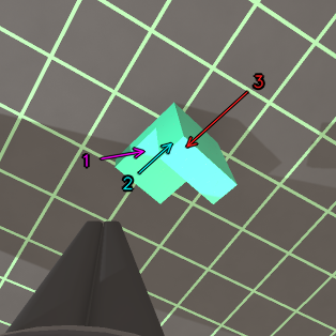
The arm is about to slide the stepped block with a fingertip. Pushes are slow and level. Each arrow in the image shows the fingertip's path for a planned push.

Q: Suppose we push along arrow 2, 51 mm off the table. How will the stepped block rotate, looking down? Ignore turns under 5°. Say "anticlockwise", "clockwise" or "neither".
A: clockwise
